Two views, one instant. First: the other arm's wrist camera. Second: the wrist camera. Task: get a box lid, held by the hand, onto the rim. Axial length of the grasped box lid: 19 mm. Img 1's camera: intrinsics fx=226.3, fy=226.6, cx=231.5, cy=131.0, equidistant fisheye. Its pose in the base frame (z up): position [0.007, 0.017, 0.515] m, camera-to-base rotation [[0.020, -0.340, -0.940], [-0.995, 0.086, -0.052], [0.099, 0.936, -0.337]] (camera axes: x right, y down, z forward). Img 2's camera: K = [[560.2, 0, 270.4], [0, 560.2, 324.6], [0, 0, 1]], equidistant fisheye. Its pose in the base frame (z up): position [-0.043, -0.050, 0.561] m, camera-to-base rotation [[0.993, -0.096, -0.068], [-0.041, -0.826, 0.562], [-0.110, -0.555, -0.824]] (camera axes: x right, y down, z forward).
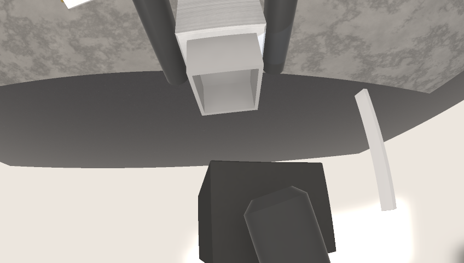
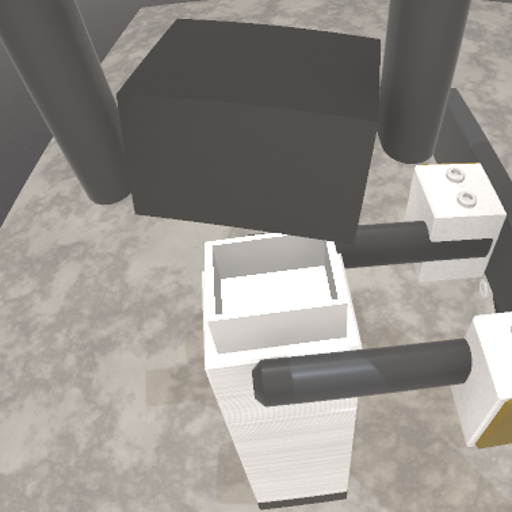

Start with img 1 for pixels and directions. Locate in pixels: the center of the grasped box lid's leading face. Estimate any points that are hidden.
(249,182)
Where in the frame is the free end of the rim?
(227,94)
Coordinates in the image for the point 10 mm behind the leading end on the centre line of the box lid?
(253,223)
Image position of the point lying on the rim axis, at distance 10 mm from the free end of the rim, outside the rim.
(231,126)
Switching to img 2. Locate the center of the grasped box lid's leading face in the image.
(258,176)
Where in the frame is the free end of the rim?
(272,270)
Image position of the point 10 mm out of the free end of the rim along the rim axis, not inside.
(266,232)
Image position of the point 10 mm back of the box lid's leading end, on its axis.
(260,116)
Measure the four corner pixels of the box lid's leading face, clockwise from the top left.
(183,123), (362,146), (353,246), (135,216)
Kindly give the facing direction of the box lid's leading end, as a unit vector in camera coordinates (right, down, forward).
[-0.04, 0.60, 0.80]
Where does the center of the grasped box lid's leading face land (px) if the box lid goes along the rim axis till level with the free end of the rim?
(273,283)
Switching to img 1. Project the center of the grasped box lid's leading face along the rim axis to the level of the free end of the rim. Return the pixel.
(238,93)
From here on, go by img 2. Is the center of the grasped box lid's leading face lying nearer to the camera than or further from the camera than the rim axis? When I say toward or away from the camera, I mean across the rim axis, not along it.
Nearer
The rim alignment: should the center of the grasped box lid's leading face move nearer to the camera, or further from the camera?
Further
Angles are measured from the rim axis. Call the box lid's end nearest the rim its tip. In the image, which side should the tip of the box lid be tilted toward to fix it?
Right
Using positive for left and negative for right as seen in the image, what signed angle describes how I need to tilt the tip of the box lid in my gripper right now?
-8°
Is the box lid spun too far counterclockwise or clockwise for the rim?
Clockwise
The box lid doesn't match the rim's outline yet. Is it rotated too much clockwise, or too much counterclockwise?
It's rotated too much clockwise.
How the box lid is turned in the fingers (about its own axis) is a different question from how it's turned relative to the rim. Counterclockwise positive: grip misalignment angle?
-15°
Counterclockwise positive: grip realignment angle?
+15°
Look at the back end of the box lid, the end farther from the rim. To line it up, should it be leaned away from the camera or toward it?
Toward it
